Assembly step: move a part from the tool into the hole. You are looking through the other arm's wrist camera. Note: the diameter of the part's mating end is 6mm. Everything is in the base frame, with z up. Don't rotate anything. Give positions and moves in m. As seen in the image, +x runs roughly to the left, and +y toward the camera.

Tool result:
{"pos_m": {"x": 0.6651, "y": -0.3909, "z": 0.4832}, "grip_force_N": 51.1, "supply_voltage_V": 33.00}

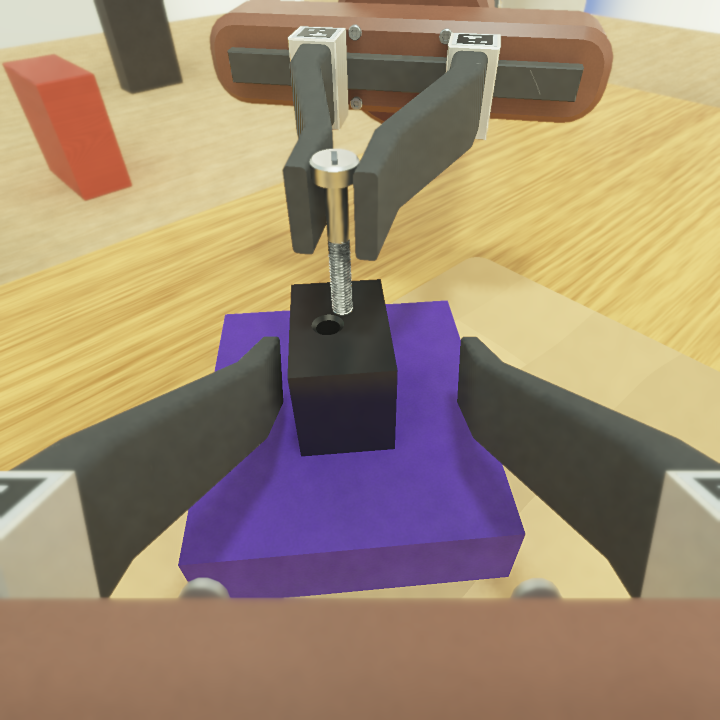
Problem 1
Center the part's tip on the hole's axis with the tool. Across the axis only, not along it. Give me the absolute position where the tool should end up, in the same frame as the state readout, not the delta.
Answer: {"x": 0.6698, "y": -0.3934, "z": 0.4832}
